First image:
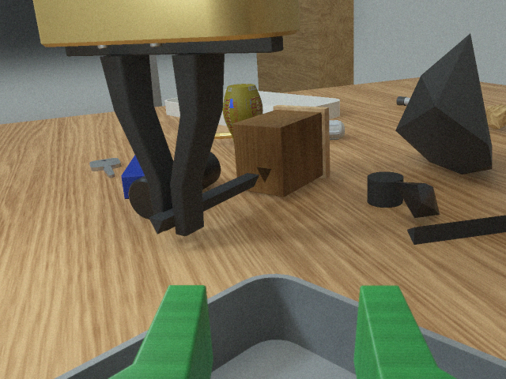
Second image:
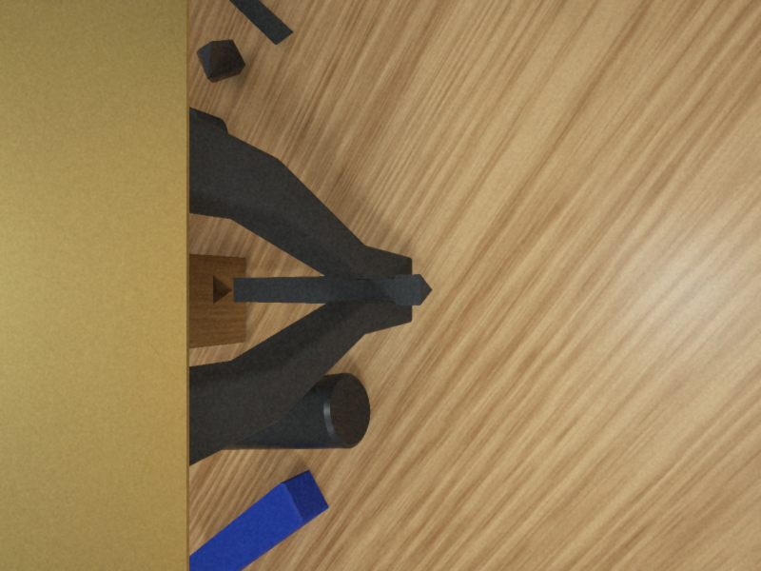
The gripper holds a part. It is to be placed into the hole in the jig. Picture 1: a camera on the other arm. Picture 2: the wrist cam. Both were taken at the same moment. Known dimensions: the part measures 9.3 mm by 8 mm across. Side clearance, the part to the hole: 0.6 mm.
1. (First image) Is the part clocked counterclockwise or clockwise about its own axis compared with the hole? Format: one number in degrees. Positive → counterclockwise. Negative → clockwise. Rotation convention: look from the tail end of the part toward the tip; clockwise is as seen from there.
0
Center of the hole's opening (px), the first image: (264, 173)
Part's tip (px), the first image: (253, 178)
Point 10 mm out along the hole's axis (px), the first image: (254, 177)
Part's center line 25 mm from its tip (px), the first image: (227, 190)
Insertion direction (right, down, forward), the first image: [0.58, -0.29, 0.76]
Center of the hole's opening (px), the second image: (220, 289)
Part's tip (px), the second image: (239, 289)
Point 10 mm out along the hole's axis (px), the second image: (236, 289)
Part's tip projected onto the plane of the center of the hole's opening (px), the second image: (220, 289)
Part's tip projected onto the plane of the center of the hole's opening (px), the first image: (264, 173)
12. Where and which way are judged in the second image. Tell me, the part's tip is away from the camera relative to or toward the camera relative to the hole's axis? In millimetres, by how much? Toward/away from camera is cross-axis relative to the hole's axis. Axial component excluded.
0 mm
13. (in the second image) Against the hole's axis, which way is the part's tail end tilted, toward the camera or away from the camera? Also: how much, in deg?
0 degrees
